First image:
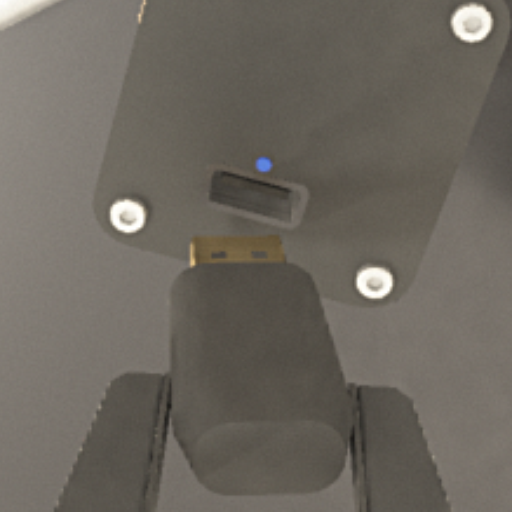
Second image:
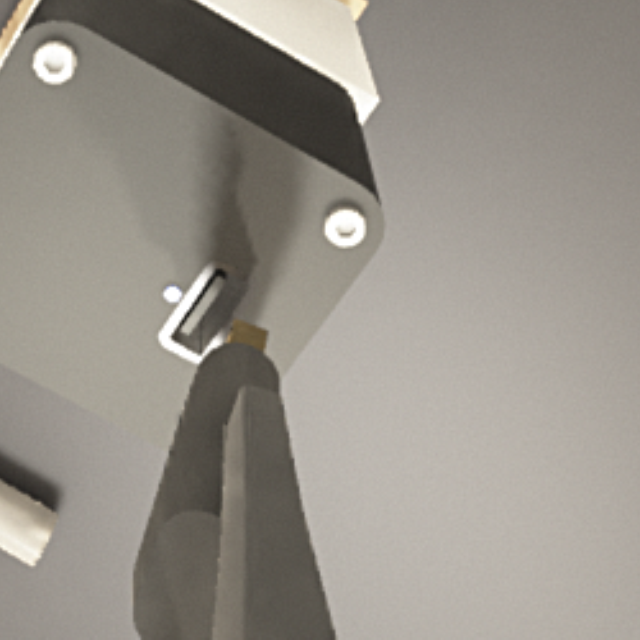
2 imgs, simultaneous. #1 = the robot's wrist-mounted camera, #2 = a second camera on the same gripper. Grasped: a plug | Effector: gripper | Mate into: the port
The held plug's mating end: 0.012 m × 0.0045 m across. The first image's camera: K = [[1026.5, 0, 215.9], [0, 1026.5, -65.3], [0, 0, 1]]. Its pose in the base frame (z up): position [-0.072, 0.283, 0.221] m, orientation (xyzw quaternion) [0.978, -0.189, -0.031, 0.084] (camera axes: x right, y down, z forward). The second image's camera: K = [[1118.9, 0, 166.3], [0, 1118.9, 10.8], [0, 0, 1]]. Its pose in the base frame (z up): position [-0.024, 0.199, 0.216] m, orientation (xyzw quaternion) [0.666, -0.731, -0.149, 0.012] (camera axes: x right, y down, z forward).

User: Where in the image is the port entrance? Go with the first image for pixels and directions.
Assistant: (253, 195)
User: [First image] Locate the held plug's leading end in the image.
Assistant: (235, 250)
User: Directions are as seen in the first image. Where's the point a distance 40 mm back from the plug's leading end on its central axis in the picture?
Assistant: (267, 444)
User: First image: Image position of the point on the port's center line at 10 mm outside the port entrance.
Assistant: (251, 237)
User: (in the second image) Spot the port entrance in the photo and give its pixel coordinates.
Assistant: (208, 312)
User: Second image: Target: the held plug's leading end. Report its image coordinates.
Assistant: (237, 366)
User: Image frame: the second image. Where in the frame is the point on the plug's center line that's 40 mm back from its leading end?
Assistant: (191, 570)
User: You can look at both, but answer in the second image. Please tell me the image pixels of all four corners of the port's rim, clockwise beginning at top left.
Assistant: (217, 266), (251, 285), (200, 357), (166, 338)
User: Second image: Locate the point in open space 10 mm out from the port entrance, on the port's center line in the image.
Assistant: (206, 358)
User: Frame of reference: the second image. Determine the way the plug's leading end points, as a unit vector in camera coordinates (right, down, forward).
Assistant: [0.16, -0.15, 0.98]
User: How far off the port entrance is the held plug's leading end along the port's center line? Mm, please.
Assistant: 6.5 mm
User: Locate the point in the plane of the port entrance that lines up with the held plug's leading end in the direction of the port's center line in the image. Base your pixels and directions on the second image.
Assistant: (237, 335)
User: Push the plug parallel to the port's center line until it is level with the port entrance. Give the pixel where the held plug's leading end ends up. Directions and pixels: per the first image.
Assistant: (237, 223)
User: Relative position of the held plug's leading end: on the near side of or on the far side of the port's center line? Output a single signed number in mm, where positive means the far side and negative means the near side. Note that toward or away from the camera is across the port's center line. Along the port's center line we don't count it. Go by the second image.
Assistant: 3.3
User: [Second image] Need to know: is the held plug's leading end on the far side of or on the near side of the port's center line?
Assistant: Far side
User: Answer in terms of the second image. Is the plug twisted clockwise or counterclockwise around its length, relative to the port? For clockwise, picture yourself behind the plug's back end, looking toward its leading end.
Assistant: Counterclockwise
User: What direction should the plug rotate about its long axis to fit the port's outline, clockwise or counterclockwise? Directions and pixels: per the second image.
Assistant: Clockwise
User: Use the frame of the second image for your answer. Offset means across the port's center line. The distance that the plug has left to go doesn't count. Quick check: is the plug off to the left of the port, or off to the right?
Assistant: It's off to the right.
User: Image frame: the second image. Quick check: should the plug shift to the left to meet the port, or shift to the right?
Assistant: It should shift to the left.
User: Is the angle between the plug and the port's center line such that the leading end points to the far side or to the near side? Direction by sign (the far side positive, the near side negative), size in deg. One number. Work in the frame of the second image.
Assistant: 9
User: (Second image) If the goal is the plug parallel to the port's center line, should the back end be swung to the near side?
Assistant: No
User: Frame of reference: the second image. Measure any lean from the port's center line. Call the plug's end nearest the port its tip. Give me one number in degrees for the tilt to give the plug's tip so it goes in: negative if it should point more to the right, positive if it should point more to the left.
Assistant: +6°
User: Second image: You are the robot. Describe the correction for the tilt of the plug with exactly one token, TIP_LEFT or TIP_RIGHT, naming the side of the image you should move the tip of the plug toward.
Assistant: TIP_LEFT
